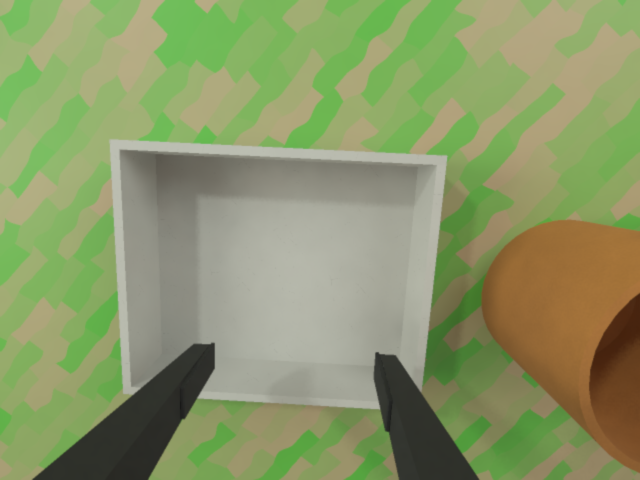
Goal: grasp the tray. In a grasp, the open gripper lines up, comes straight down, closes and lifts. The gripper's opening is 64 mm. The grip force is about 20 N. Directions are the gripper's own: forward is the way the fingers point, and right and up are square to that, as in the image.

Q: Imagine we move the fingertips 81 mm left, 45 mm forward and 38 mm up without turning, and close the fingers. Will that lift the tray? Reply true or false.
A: true
